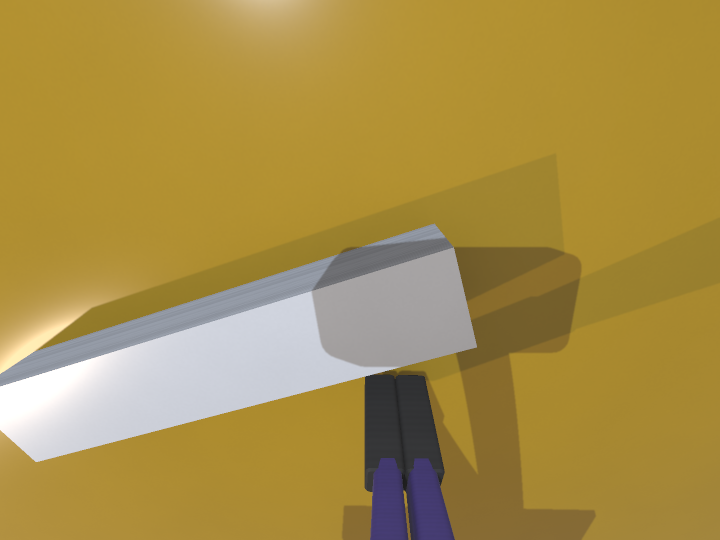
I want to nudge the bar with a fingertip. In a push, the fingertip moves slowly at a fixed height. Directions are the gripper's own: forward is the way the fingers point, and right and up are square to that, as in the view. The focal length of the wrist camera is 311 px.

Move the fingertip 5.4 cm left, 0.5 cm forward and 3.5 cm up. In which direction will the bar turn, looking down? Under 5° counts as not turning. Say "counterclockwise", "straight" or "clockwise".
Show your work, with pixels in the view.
The push goes from (393, 385) to (193, 276).
In the view, it goes mostly left.
The center of mass is at (223, 349). Projected to the push's height, it's at (230, 338).
The push's line passes above the center of mass.
Pushing left, above the center of mass, turns it counterclockwise.
Answer: counterclockwise

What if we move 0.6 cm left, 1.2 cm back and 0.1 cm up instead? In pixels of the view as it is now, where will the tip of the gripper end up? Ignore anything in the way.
(376, 419)
